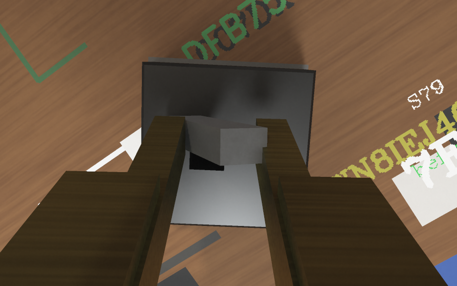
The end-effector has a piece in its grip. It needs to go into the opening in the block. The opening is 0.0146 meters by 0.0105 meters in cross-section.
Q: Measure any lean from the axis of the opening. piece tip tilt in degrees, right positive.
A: -21
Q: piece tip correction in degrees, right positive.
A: 21
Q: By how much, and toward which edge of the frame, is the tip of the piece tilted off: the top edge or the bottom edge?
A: 3° toward the bottom edge
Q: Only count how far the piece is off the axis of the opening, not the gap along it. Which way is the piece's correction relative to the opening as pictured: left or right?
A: Right
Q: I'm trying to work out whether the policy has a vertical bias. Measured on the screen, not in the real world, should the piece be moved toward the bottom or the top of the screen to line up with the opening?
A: Bottom
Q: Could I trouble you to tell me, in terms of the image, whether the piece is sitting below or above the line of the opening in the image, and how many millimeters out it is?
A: Above, 13 mm
